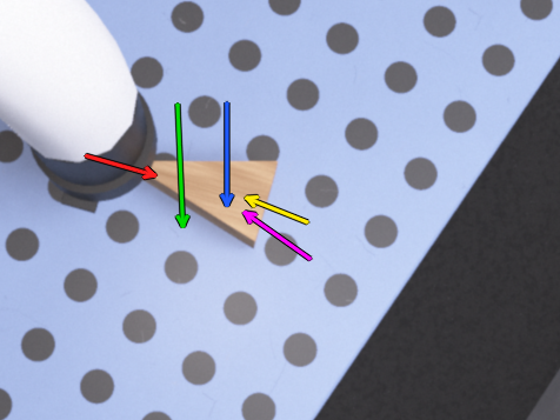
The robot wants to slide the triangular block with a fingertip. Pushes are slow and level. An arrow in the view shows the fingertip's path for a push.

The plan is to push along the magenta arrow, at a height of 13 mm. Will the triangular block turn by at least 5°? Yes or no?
No
